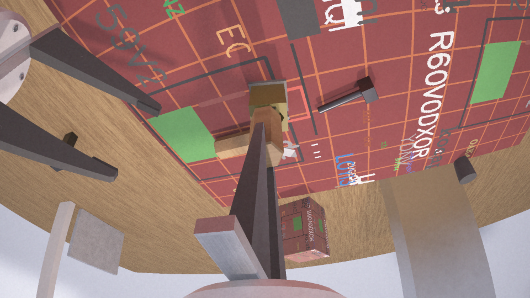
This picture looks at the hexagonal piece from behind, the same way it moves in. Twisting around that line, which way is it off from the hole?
Counterclockwise.
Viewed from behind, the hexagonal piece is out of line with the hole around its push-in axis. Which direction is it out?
Counterclockwise
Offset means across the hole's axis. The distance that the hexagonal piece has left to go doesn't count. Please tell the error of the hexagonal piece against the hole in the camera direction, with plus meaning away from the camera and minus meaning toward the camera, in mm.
-2.0 mm
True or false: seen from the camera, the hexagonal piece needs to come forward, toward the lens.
False
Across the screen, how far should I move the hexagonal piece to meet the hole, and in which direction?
2.9 mm to the right
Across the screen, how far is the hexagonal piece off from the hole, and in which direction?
2.9 mm to the left
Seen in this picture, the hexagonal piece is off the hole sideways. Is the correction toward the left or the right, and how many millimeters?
Toward the right, 2.9 mm
